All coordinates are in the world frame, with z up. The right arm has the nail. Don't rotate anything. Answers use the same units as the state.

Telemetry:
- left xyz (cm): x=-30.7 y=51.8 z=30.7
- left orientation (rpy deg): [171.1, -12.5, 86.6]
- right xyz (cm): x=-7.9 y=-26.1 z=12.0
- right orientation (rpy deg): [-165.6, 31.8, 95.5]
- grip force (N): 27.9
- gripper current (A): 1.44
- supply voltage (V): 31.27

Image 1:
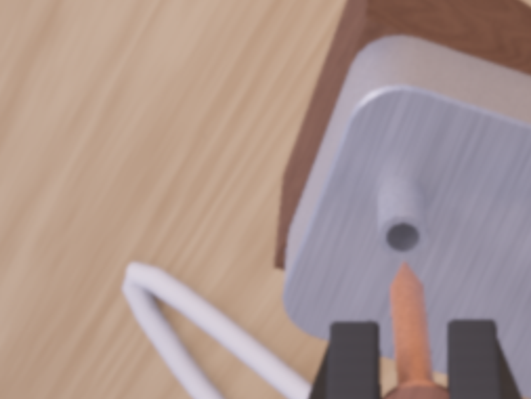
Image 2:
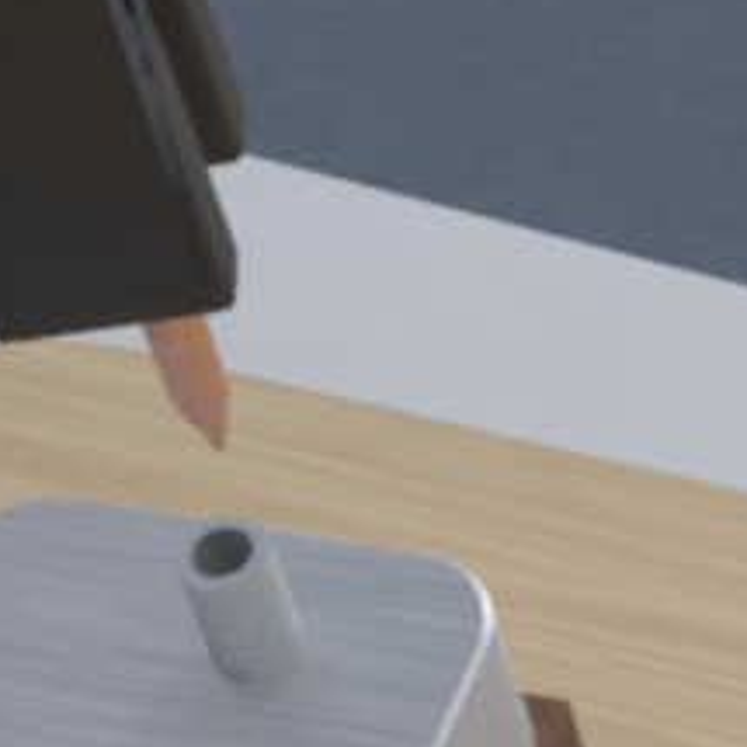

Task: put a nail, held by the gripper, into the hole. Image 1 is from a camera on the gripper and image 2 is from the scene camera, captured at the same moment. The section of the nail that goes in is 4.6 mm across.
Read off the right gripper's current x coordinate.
-7.9
